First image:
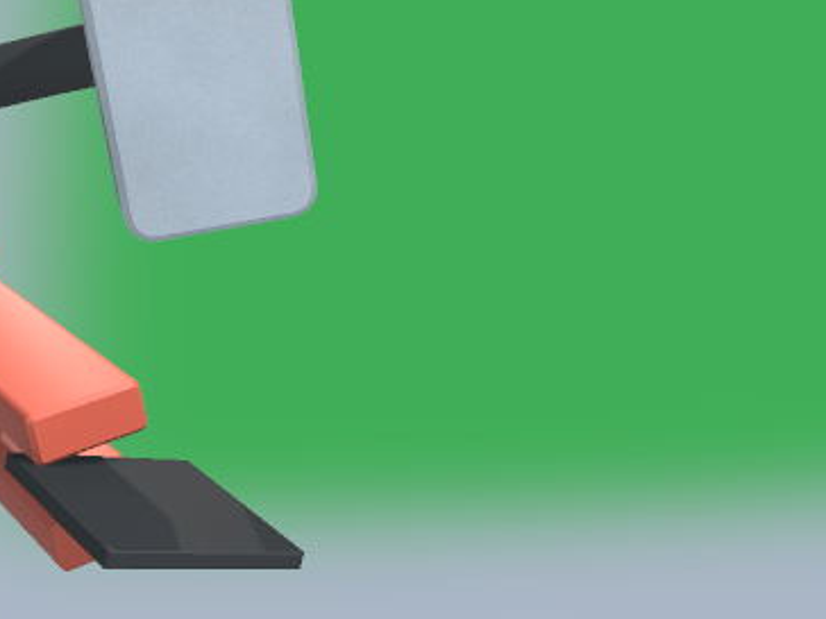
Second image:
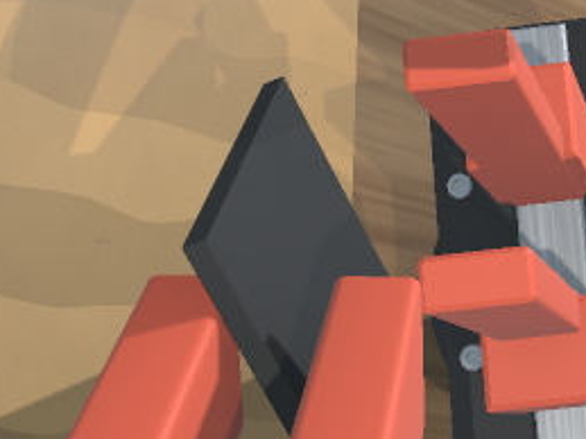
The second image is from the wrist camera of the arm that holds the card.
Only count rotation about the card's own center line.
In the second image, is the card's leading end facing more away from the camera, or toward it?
Away

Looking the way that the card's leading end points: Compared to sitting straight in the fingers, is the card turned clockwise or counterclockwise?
Counterclockwise

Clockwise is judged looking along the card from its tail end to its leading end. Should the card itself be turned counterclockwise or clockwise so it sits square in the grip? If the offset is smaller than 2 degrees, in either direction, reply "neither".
Clockwise
